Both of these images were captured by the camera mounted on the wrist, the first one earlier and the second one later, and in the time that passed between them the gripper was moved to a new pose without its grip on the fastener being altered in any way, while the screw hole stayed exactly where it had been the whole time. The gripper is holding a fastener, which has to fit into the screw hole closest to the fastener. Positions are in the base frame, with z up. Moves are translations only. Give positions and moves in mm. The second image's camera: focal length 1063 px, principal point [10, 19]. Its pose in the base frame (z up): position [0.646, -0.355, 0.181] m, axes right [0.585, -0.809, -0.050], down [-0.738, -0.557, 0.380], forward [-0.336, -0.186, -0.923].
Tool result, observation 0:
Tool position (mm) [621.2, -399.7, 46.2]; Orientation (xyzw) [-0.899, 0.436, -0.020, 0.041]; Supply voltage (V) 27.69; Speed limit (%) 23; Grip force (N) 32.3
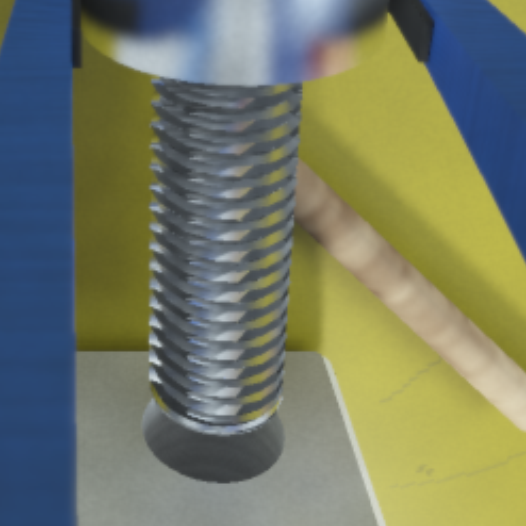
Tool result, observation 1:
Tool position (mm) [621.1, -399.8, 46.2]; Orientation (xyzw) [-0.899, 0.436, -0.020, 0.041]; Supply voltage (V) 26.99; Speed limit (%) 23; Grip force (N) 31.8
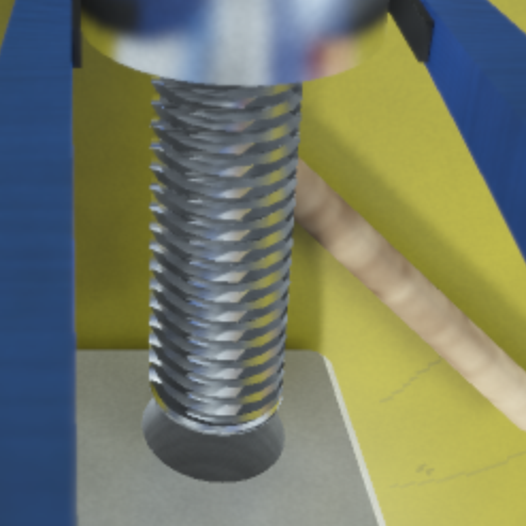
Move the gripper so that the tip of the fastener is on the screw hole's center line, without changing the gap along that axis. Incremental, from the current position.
[0.0, 0.0, -0.6]
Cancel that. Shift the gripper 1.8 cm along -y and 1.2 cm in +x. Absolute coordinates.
[633.1, -417.8, 46.2]
